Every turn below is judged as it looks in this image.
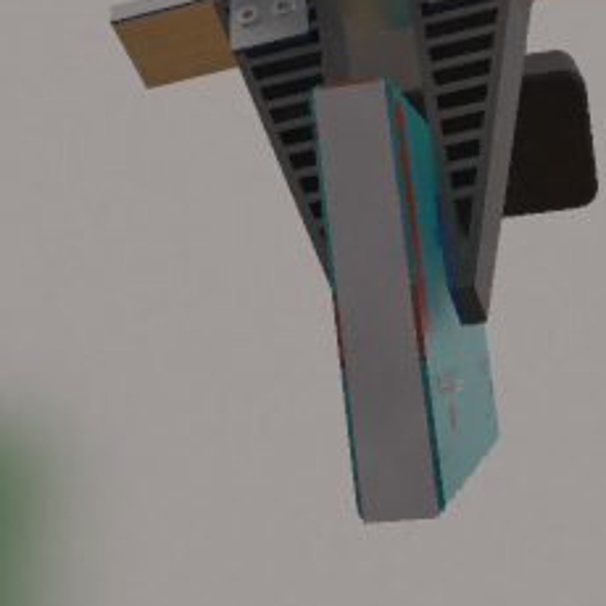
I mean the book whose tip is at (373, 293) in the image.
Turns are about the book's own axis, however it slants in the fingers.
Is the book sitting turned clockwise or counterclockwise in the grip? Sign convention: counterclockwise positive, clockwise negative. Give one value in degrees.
-5
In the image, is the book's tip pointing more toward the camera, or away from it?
toward
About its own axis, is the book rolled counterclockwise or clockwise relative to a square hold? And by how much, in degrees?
clockwise, 5 degrees
